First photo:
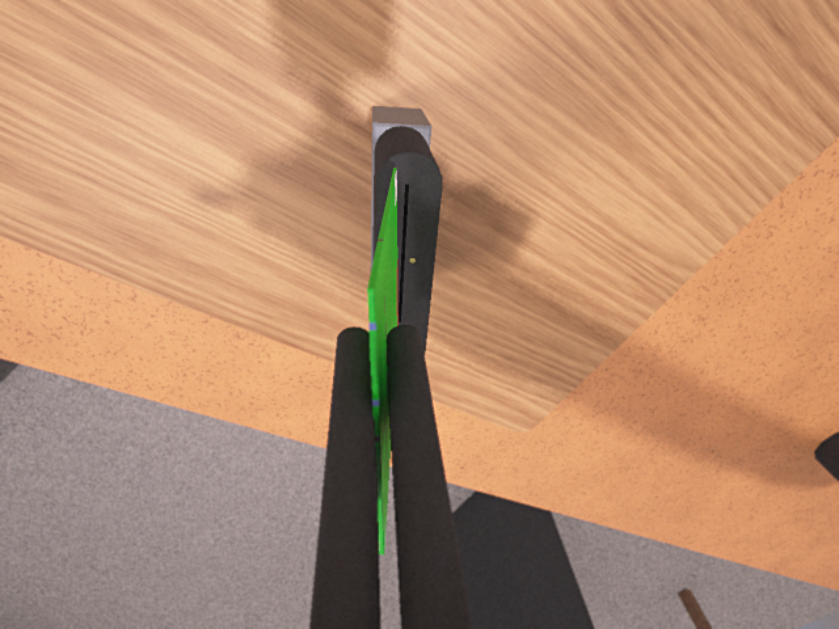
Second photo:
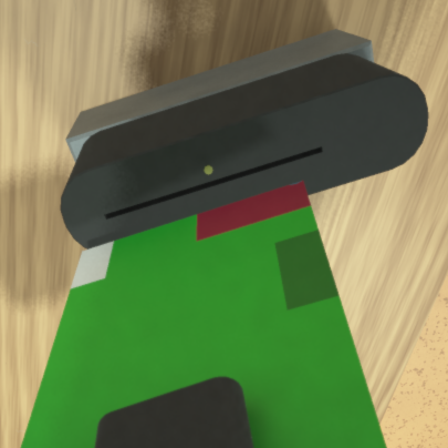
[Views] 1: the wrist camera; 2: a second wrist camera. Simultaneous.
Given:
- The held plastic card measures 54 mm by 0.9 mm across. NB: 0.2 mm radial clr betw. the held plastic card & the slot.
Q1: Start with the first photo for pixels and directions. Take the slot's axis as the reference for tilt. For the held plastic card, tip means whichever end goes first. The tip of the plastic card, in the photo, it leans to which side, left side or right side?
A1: right

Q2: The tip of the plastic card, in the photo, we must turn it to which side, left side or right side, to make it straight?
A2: left

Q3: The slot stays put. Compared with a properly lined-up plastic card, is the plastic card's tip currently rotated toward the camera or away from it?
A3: The tip is rotated 6° away from the camera.

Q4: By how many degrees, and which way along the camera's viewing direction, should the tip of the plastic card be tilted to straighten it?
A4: 6° toward the camera

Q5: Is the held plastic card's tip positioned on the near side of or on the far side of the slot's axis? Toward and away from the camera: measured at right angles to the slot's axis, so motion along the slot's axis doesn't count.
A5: Near side

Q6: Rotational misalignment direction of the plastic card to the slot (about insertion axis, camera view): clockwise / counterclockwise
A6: counterclockwise

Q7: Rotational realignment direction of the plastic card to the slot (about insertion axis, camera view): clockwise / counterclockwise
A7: clockwise

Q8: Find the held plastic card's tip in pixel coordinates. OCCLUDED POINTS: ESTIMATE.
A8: (396, 252)

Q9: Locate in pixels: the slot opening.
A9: (402, 259)

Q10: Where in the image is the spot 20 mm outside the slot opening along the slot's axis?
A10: (407, 288)

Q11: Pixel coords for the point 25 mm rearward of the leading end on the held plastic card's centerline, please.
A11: (393, 284)

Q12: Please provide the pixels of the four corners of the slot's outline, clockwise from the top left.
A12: (405, 187), (409, 187), (401, 319), (397, 319)

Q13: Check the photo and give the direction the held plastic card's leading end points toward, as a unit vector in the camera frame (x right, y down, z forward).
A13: [-0.01, -0.48, 0.88]

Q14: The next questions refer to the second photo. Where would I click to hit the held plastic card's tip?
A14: (189, 218)

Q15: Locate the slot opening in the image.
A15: (212, 183)

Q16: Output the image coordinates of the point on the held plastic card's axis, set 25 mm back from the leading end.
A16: (187, 277)

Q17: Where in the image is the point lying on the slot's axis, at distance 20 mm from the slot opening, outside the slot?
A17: (219, 212)

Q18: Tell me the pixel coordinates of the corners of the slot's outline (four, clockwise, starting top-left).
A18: (108, 213), (317, 147), (318, 153), (110, 218)

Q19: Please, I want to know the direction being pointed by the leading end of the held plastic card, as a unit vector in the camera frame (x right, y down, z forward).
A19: [-0.04, -0.65, 0.76]

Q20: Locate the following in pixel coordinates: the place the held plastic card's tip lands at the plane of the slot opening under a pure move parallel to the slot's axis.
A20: (187, 205)

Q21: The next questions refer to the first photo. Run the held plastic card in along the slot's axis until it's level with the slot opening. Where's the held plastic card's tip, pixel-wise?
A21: (394, 241)

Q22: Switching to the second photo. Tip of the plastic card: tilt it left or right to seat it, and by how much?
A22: Left by 5°

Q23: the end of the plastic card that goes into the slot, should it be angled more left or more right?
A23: left
